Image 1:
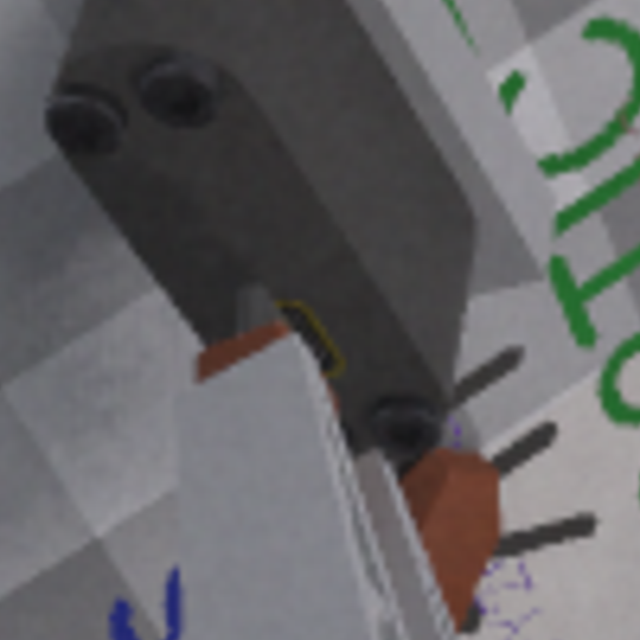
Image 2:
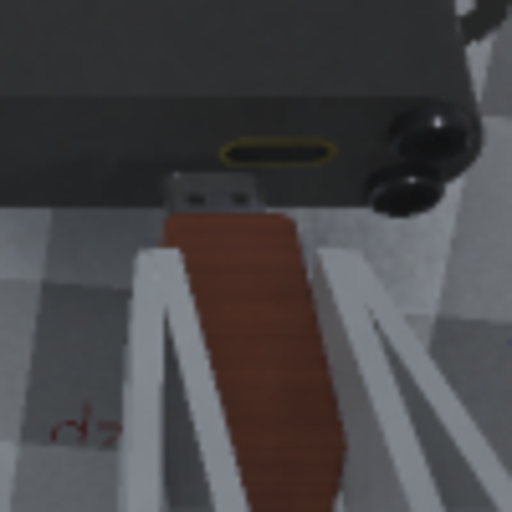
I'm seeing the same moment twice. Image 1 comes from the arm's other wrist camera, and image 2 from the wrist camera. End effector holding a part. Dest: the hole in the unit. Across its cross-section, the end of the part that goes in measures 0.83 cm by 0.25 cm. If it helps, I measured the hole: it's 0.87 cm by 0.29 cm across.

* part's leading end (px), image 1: (268, 316)
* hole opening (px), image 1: (305, 338)
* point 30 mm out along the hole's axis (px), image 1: (236, 625)
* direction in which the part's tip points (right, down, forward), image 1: [0.16, -0.63, 0.76]
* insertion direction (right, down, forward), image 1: [0.31, -0.68, 0.66]
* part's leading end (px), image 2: (210, 181)
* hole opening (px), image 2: (277, 152)
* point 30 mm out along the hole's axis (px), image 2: (329, 479)
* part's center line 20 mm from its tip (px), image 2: (247, 369)
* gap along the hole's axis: 3.1 mm
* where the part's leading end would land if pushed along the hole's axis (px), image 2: (206, 150)
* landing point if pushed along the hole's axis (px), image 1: (275, 290)

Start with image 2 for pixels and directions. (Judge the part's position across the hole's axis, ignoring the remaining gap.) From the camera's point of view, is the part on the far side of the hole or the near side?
The near side

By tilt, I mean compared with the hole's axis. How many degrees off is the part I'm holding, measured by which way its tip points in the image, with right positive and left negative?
-3°

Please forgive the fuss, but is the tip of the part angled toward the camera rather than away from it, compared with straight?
No

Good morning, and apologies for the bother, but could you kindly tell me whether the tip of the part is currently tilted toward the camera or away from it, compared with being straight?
Away

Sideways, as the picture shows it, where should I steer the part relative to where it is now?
Further right

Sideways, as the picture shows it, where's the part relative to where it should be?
Too far left

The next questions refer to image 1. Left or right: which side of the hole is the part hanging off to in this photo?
left

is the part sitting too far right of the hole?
no
